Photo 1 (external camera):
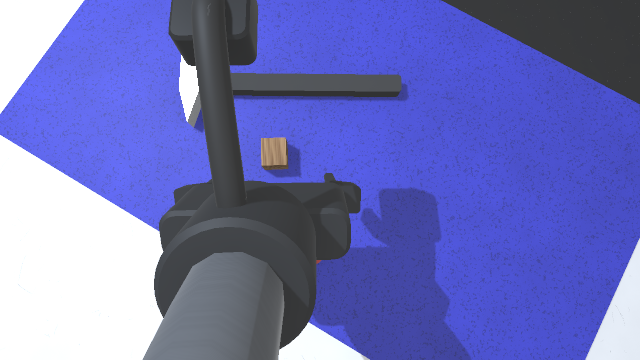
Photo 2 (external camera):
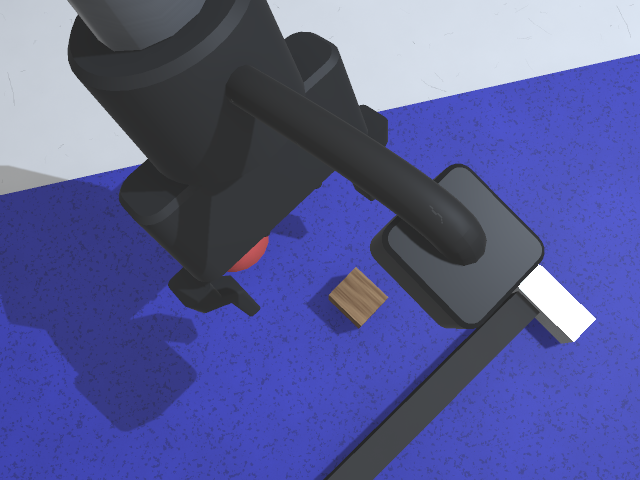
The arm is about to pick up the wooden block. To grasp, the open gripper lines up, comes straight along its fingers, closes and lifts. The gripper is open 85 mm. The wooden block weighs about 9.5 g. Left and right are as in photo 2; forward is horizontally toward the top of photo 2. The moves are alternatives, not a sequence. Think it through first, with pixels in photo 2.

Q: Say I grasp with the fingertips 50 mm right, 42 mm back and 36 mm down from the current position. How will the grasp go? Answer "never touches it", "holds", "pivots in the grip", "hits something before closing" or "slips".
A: Open fingertips: (342, 377) and (441, 277)
Their height above the table: 29 mm
Way in: clear.
Between the pads: nothing. They close 7 mm to the side of it.
Answer: never touches it

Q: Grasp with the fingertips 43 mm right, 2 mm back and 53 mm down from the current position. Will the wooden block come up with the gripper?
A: Open fingertips: (329, 312) and (422, 221)
Their height above the table: 12 mm
Way in: clear.
The fingers overlap it by 14 mm from their tips.
Width at the pads: 26 mm
Once gripped, the pads press on it about 5° from head-on.
Weight: about 9.5 g
Center of mass: (357, 298)
The pads can hold that.
Answer: Yes.

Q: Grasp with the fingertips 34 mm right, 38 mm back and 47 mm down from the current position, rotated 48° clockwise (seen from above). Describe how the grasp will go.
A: Open fingertips: (296, 319) and (434, 326)
Their height above the table: 18 mm
Way in: clear.
The fingers overlap it by 10 mm from their tips.
They meet a corner or a slope.
That's too steep for friction to hold.
Answer: It slips out as the fingers close.
